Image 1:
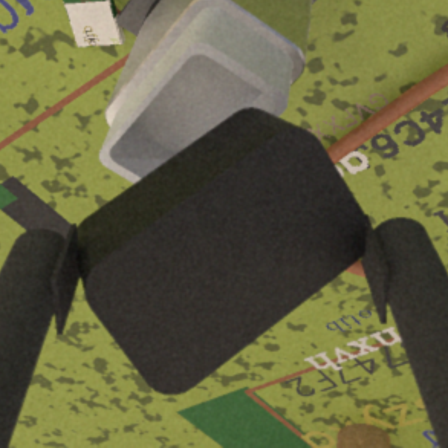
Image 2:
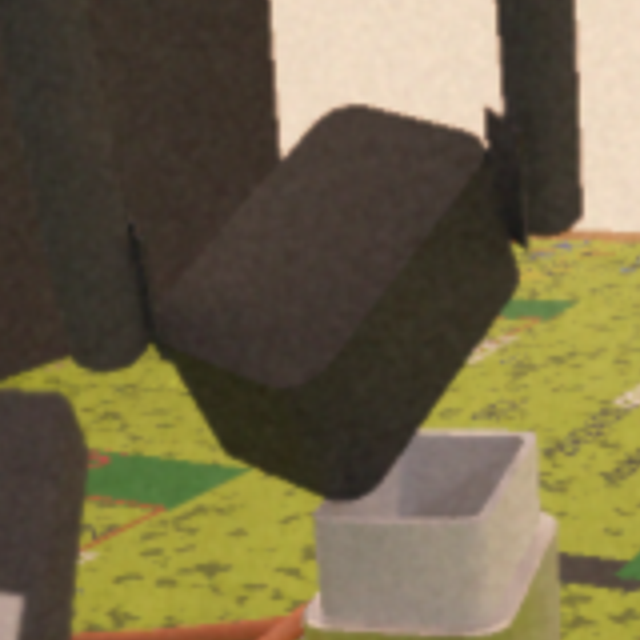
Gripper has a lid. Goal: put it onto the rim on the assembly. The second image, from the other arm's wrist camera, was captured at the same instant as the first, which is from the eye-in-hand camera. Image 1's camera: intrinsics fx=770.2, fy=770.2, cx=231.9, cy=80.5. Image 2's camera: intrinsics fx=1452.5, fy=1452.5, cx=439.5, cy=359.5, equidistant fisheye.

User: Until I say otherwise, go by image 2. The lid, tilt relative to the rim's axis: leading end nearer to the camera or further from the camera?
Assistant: Further
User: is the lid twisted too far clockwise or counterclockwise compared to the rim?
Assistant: clockwise
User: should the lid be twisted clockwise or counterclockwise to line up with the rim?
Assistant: counterclockwise
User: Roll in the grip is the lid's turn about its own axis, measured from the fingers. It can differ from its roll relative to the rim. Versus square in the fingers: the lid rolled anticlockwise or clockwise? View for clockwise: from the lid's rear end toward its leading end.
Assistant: Anticlockwise
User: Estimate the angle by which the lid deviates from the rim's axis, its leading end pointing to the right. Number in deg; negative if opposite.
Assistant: 12
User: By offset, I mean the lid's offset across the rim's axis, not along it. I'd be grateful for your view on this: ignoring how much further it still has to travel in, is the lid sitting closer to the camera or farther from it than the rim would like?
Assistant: farther
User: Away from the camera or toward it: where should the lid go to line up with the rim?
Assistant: Toward it
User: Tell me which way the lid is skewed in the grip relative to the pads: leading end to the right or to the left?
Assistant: Right
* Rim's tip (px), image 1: (188, 131)
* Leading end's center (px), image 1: (199, 219)
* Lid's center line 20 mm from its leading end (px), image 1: (221, 245)
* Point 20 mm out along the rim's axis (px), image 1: (172, 187)
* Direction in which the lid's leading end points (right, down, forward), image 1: [-0.27, -0.11, 0.96]
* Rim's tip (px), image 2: (432, 472)
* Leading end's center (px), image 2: (371, 355)
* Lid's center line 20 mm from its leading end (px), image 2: (338, 277)
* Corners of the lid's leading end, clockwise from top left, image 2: (380, 219), (535, 265), (360, 515), (203, 446)
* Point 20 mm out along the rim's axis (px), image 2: (425, 357)
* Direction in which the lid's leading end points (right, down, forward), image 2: [0.23, 0.62, 0.75]
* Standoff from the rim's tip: 19.1 mm
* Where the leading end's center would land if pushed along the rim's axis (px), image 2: (378, 462)
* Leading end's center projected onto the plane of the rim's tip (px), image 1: (212, 165)
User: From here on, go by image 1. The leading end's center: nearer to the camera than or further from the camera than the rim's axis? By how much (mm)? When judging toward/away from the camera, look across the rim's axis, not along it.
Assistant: 9.1 mm further
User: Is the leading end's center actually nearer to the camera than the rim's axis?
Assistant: No
